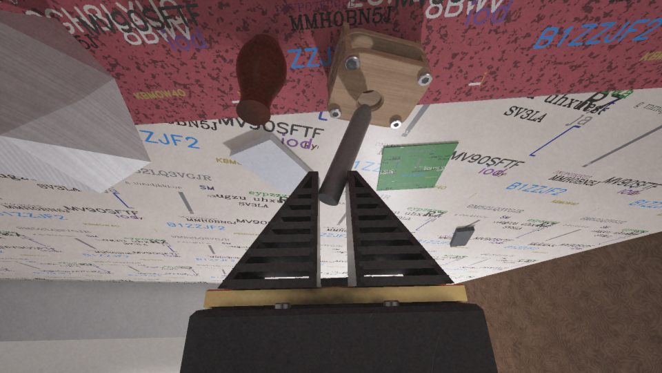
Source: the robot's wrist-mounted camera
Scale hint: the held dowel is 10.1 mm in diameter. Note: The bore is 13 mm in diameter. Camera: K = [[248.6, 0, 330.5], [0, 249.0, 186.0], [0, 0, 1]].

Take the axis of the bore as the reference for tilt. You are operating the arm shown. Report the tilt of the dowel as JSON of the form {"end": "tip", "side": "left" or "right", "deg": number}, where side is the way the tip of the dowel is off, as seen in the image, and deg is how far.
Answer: {"end": "tip", "side": "right", "deg": 21}

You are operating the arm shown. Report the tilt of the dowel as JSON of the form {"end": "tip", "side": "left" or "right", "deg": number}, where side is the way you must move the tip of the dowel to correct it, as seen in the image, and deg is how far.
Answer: {"end": "tip", "side": "left", "deg": 21}

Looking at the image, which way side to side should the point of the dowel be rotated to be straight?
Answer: Left

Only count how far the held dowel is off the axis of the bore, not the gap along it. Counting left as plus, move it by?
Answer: -2.8 mm

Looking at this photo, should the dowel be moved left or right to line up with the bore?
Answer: It should be moved right.

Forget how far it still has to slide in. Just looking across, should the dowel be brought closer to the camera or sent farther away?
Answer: closer
